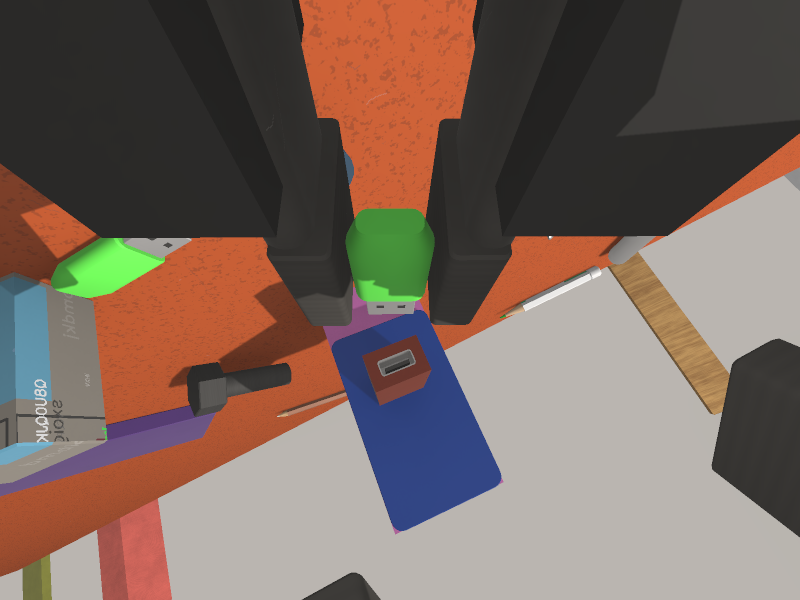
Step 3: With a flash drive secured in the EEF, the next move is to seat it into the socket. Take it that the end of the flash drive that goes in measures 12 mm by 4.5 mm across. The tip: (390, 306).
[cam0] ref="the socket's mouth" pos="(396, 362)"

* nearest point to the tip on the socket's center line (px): (397, 325)
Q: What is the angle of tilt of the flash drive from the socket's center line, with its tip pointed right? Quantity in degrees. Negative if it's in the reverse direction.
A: 0
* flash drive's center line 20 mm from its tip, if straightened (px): (390, 272)
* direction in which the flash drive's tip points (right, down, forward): [-0.02, 0.38, 0.92]
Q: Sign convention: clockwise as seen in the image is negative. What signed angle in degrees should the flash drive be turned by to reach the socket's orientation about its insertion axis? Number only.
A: 21
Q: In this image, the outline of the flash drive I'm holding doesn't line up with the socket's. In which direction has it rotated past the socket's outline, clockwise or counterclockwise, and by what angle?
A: Clockwise, 21°.
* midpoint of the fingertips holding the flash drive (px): (390, 269)
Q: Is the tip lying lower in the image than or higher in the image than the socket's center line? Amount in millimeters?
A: higher, 5.2 mm
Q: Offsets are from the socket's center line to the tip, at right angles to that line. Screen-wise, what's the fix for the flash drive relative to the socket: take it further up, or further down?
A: Take it further down on the screen.
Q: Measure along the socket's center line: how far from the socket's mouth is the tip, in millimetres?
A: Hard to tell when looking along the axis: about 35 to 50 mm. A look from the side would help.
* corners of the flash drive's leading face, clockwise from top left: (368, 298), (412, 298), (413, 314), (368, 314)
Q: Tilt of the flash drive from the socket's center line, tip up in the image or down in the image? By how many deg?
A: 0°
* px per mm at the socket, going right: 2.7
